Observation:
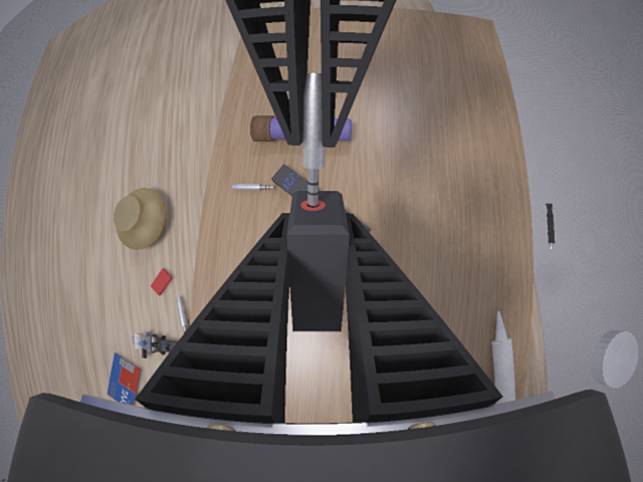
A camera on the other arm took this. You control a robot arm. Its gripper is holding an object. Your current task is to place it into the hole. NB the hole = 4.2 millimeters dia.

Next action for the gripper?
It's lined up and straight, so slide it straight in.

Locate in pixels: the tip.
(313,204)

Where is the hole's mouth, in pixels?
(313,204)

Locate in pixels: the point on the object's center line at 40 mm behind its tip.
(314,83)

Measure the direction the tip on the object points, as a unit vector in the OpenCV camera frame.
[-0.02, 0.84, 0.55]

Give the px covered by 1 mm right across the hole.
3.0

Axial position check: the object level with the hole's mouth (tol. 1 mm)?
yes

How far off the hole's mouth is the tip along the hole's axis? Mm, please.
0.2 mm

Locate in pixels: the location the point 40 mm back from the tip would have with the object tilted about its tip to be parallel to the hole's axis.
(314,83)

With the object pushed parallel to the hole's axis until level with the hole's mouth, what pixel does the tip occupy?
(313,205)
